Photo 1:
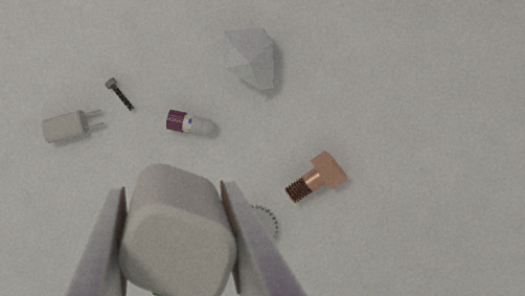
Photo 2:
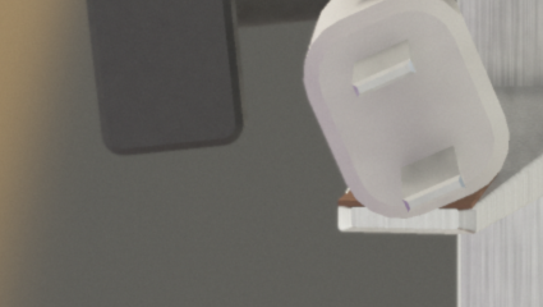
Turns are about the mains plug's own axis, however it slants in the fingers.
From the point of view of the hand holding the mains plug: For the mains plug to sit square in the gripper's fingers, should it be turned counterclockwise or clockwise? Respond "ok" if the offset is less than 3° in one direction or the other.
Counterclockwise
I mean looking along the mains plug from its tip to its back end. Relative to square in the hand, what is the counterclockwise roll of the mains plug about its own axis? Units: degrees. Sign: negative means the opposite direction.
23
